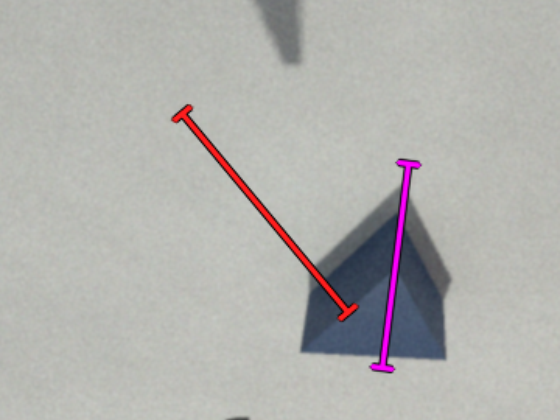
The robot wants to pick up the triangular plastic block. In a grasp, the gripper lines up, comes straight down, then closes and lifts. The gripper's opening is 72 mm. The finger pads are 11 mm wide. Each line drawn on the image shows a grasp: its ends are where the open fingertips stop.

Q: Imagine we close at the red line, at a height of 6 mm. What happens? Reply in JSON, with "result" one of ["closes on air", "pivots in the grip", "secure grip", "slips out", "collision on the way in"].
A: {"result": "collision on the way in"}
